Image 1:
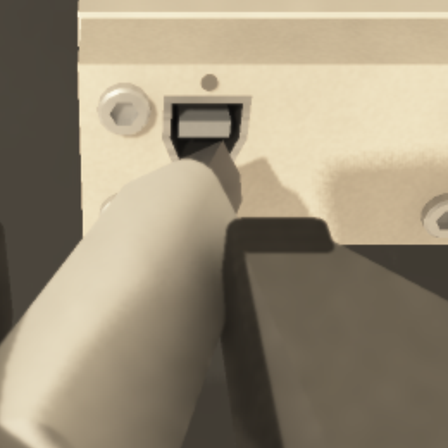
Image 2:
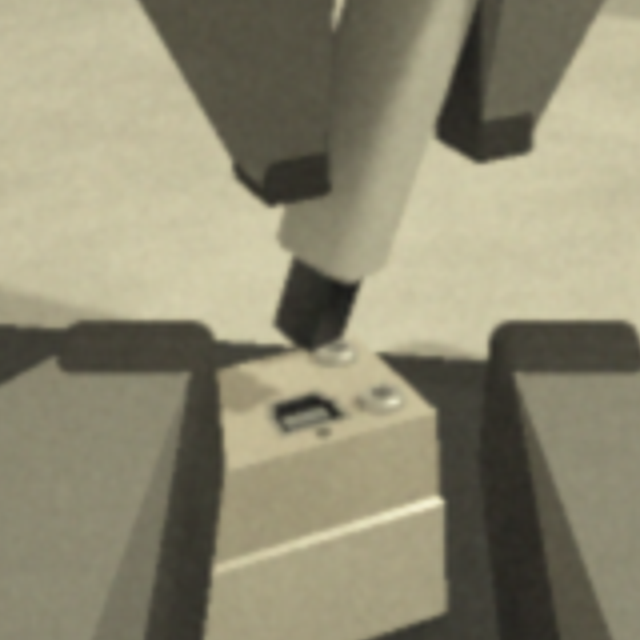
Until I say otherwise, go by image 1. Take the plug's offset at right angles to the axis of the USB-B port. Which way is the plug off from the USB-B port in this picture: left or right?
left
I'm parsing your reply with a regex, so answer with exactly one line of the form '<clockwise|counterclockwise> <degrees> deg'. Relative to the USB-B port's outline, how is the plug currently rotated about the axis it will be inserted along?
counterclockwise 32 deg
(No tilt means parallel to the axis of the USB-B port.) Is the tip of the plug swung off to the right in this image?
Yes.
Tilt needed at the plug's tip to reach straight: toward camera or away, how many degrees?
Toward, 14°
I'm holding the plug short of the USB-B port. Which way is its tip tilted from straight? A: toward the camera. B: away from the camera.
B
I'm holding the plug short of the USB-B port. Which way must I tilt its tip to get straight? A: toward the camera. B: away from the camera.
A
